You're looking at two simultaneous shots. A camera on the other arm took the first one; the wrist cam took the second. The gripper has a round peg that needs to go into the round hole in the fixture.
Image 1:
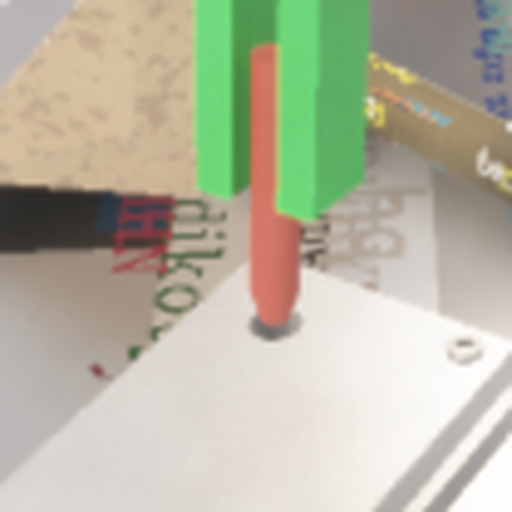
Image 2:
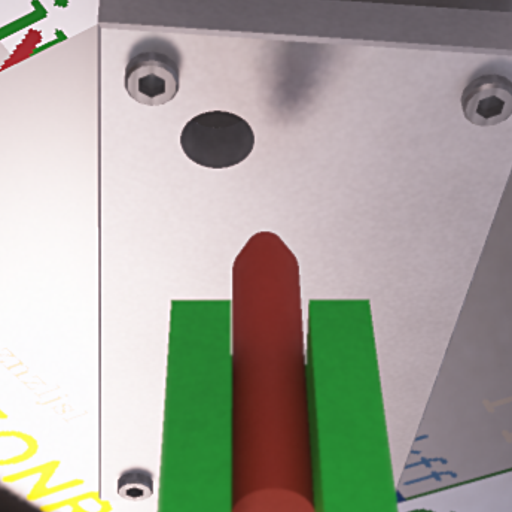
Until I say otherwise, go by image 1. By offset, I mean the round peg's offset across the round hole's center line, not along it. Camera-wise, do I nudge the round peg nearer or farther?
farther

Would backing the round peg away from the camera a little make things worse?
No
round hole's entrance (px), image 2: (217, 140)

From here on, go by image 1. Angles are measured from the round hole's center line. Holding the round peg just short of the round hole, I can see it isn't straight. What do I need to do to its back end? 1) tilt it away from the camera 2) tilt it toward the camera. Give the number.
2

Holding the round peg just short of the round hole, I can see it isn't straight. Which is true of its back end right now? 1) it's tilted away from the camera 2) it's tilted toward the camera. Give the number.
1
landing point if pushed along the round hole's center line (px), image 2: (262, 191)
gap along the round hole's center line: 8.5 mm
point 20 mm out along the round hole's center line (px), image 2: (218, 280)
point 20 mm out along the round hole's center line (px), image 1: (264, 214)
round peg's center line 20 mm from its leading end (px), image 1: (276, 188)
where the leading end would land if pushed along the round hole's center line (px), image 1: (279, 363)
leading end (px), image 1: (274, 317)
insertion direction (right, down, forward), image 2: [-0.02, -0.81, 0.59]
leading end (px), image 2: (264, 246)
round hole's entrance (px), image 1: (275, 323)

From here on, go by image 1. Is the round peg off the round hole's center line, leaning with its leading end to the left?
yes

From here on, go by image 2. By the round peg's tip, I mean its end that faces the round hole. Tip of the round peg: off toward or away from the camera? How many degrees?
Away, 11.7°

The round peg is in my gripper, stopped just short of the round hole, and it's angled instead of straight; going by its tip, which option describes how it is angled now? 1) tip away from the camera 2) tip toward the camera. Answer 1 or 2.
1

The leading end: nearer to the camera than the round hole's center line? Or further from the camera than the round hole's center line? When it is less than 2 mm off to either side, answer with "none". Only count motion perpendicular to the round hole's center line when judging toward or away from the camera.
further

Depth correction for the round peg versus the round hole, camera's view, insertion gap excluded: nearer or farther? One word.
nearer
